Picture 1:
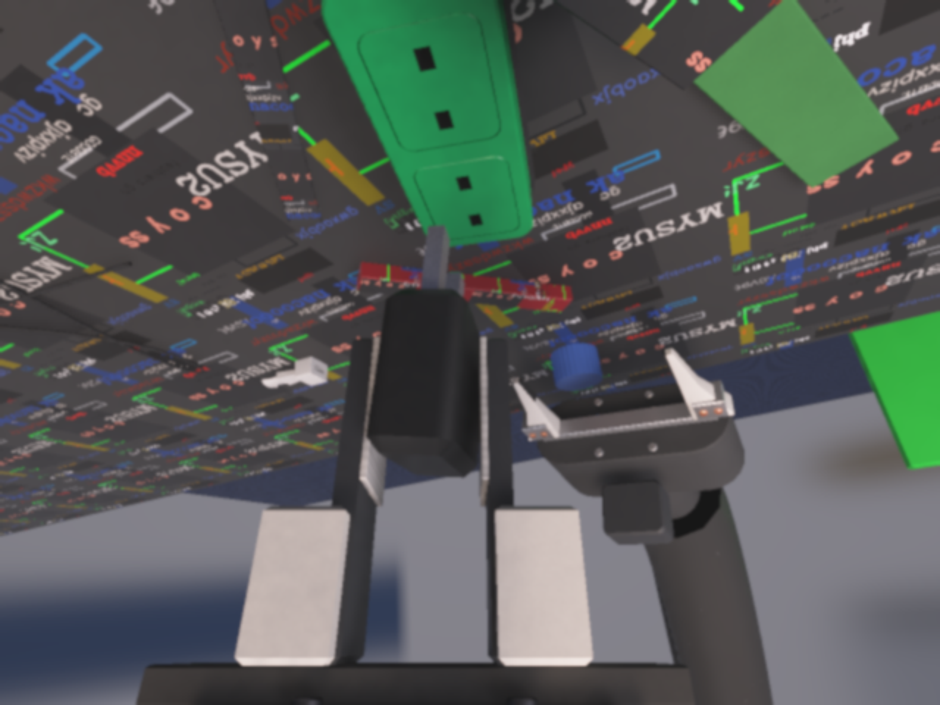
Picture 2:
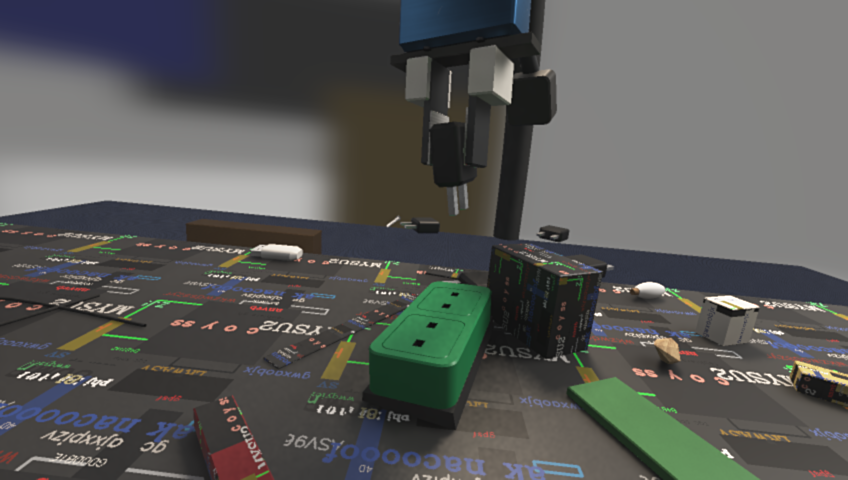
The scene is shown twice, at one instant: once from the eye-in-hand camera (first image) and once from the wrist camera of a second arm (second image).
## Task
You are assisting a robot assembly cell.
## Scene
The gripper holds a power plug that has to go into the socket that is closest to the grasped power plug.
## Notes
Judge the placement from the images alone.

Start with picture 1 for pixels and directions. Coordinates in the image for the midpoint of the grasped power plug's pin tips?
[448, 255]
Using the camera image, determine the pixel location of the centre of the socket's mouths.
[435, 91]
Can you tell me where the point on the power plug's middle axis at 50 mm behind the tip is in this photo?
[428, 449]
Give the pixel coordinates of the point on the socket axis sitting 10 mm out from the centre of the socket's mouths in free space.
[434, 115]
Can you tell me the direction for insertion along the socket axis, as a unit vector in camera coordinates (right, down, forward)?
[-0.01, -0.91, 0.41]
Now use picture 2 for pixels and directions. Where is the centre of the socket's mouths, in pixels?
[450, 299]
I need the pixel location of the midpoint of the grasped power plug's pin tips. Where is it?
[459, 212]
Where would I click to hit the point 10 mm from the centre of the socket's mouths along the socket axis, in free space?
[451, 285]
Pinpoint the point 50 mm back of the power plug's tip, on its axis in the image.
[452, 130]
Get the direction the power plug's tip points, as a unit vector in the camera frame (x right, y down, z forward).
[0.10, 0.97, 0.21]
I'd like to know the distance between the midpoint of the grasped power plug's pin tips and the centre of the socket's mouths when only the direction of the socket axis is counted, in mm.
59.5 mm
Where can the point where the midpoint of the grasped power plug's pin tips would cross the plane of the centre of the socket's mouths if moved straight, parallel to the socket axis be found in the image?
[456, 301]
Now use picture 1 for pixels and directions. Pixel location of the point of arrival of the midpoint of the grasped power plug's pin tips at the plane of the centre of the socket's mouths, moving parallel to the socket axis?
[449, 91]
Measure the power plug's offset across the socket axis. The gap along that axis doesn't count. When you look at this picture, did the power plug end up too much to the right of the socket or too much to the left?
right
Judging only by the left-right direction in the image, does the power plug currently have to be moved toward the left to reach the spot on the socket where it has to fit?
Yes
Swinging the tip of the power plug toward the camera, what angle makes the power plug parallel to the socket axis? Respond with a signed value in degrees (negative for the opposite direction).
-4
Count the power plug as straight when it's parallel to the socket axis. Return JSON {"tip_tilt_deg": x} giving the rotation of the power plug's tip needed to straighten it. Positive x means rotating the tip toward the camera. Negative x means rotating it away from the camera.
{"tip_tilt_deg": -4}
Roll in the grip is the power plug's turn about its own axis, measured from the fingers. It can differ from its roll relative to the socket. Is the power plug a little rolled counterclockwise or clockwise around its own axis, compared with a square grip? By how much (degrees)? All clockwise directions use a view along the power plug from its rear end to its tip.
counterclockwise, 9 degrees
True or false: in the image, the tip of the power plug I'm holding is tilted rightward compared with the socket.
True
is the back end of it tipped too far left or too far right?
left
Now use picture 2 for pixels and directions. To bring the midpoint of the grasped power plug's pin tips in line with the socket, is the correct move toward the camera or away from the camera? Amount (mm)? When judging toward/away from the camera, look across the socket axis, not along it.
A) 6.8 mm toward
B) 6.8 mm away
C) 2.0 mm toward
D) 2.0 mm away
D
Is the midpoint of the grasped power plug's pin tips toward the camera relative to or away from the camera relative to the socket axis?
toward
